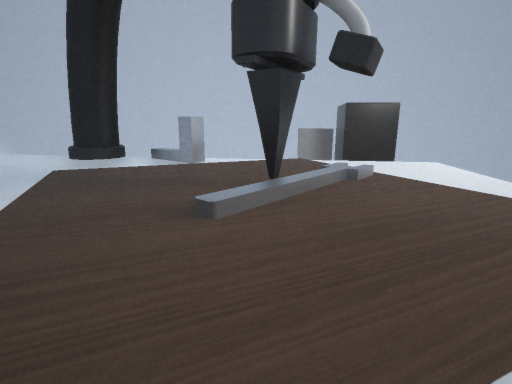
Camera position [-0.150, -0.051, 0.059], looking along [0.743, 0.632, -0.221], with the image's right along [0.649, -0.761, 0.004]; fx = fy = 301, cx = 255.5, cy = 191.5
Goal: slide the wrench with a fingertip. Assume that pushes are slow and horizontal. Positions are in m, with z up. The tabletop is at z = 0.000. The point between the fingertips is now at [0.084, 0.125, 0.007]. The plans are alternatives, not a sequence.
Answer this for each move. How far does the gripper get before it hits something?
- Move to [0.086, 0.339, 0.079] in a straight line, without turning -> All the way
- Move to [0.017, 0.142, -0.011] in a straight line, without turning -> About 0.027 m
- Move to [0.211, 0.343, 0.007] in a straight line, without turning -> All the way
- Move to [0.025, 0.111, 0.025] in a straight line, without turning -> All the way
